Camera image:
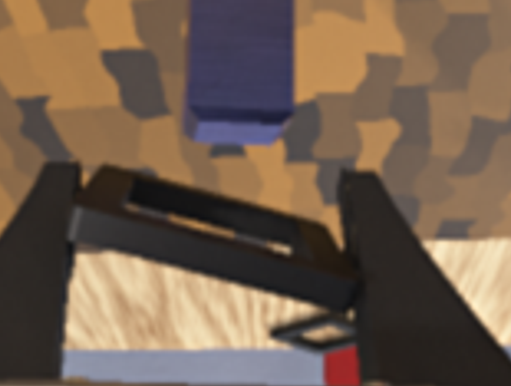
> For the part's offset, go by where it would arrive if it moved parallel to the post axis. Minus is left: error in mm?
-2.9 mm

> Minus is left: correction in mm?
2.9 mm

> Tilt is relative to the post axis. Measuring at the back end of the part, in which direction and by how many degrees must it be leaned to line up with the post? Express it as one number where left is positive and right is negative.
-14°

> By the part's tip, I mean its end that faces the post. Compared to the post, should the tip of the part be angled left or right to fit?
Left.

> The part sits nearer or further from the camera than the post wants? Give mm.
Nearer, 11.2 mm.

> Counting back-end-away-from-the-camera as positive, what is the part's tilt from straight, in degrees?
21 degrees
